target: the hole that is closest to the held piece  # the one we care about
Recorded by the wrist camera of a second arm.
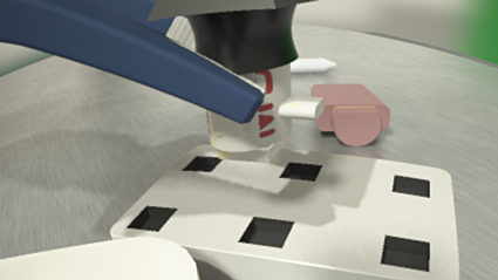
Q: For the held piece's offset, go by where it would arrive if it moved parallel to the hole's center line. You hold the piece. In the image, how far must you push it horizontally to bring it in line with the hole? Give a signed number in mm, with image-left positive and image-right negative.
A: -1.7 mm

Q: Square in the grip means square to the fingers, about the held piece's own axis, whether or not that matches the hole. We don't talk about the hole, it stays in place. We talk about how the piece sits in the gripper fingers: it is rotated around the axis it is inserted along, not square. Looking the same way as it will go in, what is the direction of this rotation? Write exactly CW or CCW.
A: CW

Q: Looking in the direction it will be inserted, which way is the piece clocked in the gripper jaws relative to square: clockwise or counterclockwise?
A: Clockwise

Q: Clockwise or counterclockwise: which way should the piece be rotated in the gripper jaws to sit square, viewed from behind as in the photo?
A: Counterclockwise

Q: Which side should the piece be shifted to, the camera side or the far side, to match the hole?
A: The far side, 3.0 mm.

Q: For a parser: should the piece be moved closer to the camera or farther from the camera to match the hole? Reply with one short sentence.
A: It should be moved farther from the camera.

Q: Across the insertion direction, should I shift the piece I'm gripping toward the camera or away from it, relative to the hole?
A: I should shift it away from the camera.
